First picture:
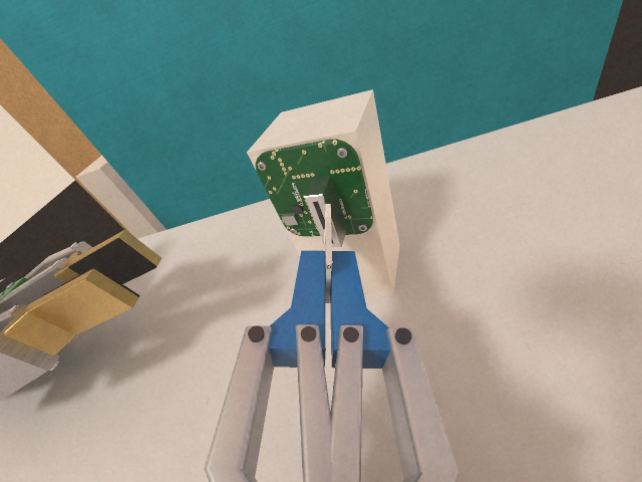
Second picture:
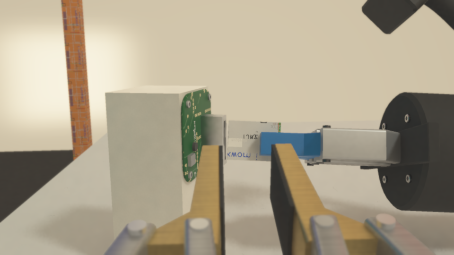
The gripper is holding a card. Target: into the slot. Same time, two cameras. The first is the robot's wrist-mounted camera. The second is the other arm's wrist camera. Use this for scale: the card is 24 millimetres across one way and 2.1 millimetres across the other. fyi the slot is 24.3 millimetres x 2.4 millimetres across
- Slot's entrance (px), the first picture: (323, 223)
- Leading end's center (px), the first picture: (327, 225)
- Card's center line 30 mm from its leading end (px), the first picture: (327, 280)
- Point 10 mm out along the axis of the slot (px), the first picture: (317, 239)
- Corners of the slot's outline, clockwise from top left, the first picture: (312, 201), (317, 201), (333, 243), (329, 243)
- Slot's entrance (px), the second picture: (224, 140)
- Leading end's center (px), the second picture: (227, 139)
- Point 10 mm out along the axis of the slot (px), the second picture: (241, 141)
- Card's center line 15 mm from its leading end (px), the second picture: (252, 141)
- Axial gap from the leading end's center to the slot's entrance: 1.3 mm
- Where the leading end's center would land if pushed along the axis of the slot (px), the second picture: (225, 139)
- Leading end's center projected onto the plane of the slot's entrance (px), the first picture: (328, 223)

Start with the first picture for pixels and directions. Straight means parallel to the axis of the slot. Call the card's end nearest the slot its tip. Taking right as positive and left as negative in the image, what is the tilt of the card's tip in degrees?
-14°

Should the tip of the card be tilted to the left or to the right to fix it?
The tip should be tilted to the right.

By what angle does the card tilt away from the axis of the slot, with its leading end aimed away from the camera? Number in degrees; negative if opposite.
5

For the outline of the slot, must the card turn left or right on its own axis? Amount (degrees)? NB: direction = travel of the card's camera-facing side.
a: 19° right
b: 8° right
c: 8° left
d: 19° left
d

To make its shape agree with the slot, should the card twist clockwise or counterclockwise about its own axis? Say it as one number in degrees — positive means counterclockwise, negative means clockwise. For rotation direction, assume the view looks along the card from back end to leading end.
19
